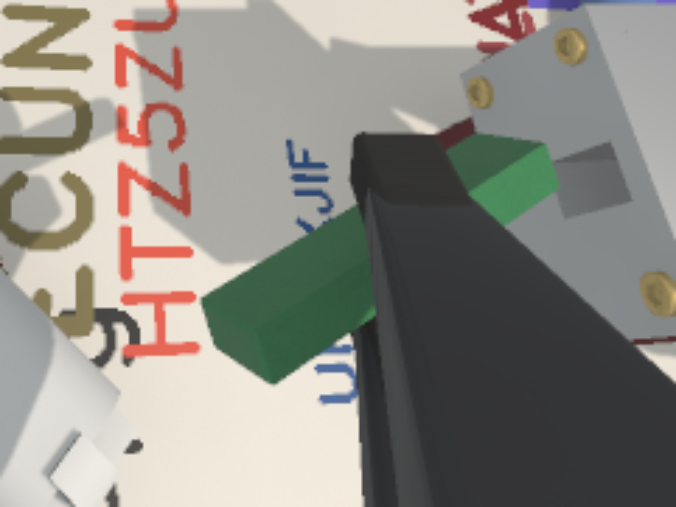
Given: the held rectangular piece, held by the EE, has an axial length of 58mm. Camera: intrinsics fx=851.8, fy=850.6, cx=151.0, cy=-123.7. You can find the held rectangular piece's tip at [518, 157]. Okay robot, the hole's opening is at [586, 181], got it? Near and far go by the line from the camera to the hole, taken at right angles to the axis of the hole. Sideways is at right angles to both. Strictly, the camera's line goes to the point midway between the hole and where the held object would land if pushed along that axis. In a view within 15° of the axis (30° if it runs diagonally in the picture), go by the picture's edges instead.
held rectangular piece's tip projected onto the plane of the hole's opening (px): [582, 153]
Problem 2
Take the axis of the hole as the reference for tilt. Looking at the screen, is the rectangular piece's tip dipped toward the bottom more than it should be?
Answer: No
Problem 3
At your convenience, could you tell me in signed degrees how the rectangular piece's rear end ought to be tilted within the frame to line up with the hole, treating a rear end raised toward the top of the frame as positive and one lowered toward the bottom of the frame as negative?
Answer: +21°
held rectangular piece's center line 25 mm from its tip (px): [409, 227]
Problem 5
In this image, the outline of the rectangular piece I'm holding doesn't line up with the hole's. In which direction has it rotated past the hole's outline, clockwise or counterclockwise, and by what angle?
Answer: Clockwise, 23°.
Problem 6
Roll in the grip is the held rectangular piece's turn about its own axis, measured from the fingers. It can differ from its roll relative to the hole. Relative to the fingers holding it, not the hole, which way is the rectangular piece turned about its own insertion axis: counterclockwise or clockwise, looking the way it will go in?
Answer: Counterclockwise
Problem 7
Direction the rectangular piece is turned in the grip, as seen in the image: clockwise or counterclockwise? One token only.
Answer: counterclockwise
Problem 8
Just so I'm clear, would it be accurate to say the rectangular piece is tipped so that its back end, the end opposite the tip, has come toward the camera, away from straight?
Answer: Yes
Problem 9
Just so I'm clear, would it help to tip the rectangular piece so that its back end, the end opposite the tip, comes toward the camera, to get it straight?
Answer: No
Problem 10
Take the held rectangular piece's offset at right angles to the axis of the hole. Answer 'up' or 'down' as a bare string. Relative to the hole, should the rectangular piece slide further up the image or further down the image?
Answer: down
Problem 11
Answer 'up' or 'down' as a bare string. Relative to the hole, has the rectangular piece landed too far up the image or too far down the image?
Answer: up
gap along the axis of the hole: 12.7 mm
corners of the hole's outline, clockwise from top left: [546, 163], [610, 140], [632, 201], [564, 219]
